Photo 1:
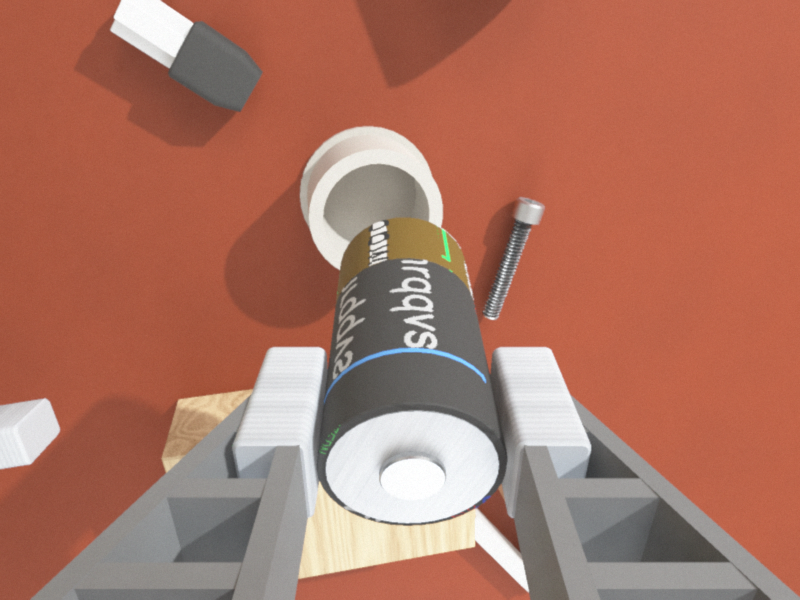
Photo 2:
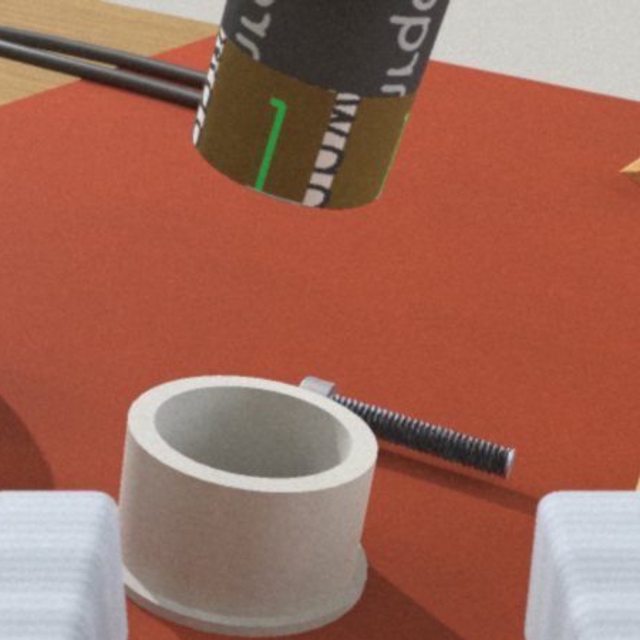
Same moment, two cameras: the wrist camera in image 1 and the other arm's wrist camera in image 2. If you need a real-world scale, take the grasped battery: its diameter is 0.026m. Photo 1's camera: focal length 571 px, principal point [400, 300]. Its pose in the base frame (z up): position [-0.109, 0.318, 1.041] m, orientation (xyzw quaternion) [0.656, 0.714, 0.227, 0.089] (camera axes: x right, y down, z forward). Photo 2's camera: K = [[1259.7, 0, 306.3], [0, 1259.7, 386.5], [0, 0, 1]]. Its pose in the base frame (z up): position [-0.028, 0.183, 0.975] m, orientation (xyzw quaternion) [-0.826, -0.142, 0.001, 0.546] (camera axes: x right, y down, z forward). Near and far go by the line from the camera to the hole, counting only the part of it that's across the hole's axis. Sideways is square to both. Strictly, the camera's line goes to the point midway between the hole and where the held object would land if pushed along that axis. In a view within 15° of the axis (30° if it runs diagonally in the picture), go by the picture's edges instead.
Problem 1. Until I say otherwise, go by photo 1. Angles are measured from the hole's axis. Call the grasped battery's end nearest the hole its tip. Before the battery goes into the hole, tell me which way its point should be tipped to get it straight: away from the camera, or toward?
Away

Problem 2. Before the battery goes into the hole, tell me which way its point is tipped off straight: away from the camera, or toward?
Toward

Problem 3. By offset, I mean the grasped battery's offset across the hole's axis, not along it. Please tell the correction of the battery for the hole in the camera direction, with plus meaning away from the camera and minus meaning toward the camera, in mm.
+1 mm

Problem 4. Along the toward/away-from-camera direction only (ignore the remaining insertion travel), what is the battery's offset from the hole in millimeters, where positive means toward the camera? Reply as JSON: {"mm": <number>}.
{"mm": 1}

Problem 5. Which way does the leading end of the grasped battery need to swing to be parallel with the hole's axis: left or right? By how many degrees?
11.1 degrees left

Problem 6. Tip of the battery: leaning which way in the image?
Right
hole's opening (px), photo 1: [377, 217]
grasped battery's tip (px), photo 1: [402, 272]
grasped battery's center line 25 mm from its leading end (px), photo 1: [406, 351]
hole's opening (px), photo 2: [253, 429]
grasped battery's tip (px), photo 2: [287, 161]
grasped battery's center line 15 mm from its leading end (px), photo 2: [320, 54]
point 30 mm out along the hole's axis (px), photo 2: [284, 231]
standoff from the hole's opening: 39 mm
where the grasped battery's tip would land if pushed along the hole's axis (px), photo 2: [247, 427]
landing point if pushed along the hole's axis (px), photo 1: [377, 214]

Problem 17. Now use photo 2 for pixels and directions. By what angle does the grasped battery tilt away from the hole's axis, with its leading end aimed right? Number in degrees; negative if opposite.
-8.1

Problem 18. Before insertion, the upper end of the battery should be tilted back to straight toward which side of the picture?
Left
